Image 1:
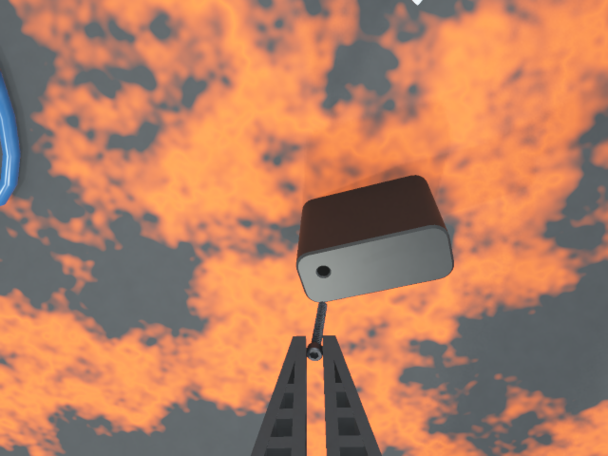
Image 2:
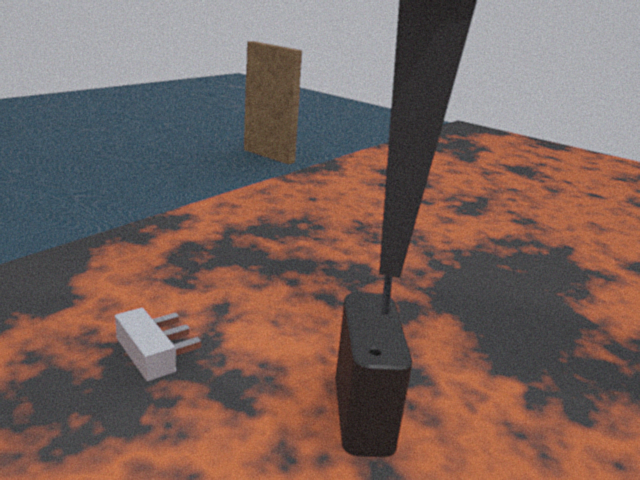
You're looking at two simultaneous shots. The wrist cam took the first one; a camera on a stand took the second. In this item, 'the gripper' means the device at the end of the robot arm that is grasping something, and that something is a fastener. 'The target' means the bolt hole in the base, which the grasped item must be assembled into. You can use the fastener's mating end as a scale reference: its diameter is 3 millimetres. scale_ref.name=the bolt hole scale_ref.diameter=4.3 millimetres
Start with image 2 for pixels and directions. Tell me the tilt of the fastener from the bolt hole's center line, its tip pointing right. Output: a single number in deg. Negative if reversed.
+2.6

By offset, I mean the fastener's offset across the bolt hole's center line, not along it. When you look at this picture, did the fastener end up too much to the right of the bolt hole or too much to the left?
right

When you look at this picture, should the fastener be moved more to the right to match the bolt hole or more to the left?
left

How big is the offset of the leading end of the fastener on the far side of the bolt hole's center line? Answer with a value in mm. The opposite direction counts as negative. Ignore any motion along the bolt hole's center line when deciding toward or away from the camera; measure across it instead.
0

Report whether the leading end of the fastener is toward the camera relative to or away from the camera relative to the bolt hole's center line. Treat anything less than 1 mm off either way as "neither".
neither

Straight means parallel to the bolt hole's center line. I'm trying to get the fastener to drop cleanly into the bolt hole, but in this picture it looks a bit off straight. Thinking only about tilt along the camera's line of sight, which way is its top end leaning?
Toward the camera
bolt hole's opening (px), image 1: (323, 271)
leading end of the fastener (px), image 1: (322, 304)
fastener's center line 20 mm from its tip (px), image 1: (315, 346)
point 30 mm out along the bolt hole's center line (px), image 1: (322, 329)
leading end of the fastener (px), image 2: (385, 313)
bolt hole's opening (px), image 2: (375, 351)
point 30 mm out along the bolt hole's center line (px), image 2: (386, 279)
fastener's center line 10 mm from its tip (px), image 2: (387, 289)
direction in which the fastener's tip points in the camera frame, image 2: [-0.02, 0.87, 0.49]
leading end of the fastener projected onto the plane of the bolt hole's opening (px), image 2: (379, 352)
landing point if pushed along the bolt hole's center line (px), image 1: (323, 275)

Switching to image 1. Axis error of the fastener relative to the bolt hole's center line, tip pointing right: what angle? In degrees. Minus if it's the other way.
+4.8
